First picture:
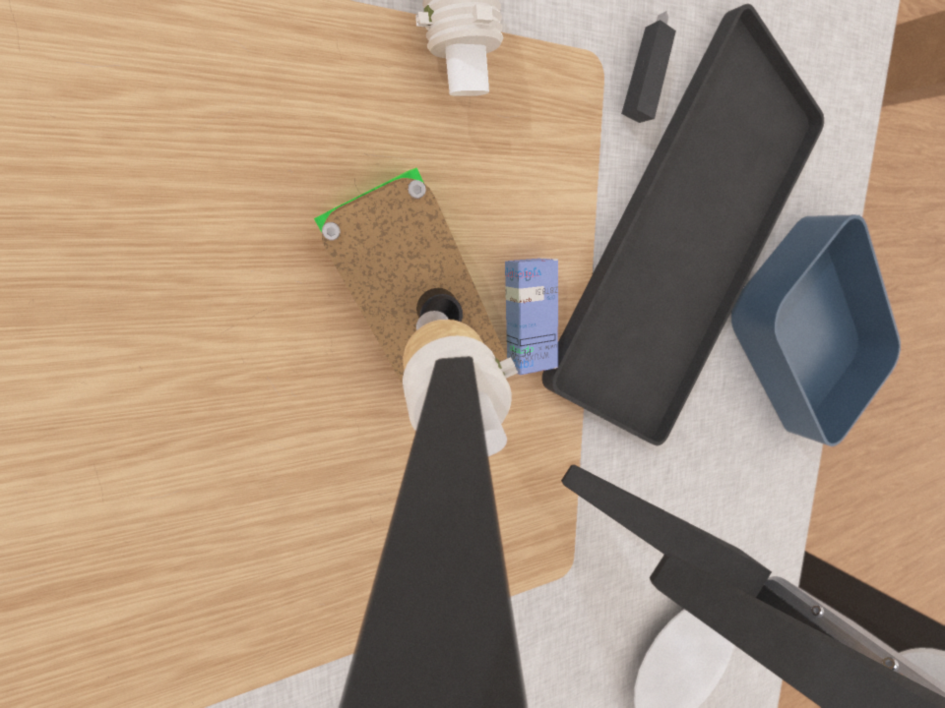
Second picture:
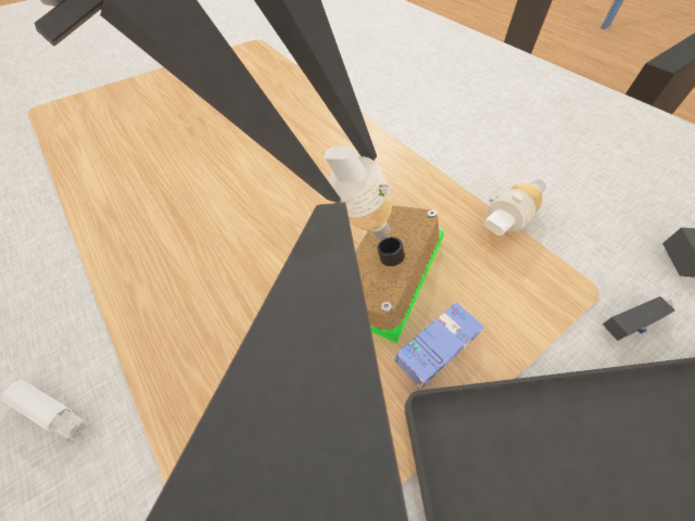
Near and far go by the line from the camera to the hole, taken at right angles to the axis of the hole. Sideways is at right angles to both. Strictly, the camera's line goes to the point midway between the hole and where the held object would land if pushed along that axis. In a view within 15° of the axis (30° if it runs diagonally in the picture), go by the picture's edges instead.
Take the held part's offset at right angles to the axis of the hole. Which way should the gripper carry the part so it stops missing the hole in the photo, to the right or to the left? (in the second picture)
It should carry it to the right.
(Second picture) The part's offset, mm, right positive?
-3.3 mm
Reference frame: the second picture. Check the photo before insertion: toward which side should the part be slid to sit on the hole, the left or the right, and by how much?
The right, 3.3 mm
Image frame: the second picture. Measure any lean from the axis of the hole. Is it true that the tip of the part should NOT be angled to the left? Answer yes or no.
no
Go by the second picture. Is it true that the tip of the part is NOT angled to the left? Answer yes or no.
yes
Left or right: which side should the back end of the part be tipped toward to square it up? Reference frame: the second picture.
Right
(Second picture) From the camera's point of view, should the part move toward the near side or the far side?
Toward the near side.
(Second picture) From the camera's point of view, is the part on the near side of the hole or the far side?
The far side.
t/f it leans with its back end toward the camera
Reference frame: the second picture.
true
